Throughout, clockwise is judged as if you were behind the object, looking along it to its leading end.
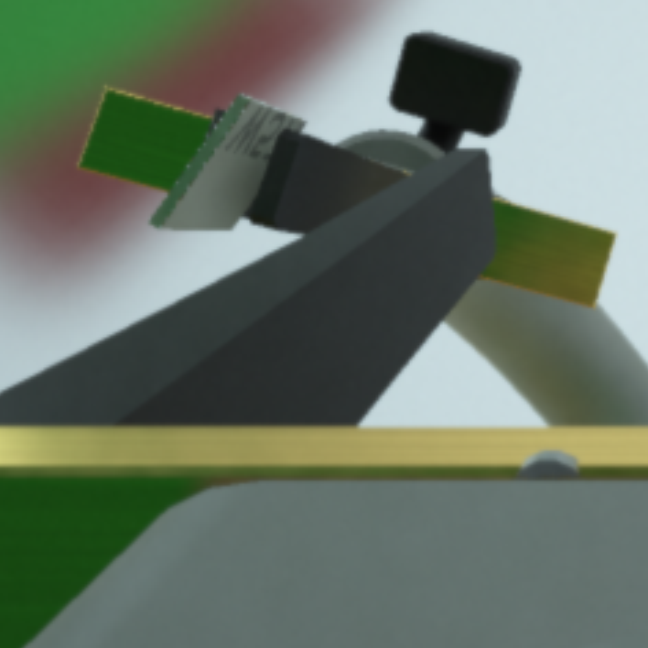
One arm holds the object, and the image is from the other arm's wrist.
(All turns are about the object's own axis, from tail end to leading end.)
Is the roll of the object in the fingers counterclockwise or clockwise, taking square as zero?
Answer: counterclockwise

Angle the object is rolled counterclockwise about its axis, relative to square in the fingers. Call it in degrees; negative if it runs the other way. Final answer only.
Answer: 16
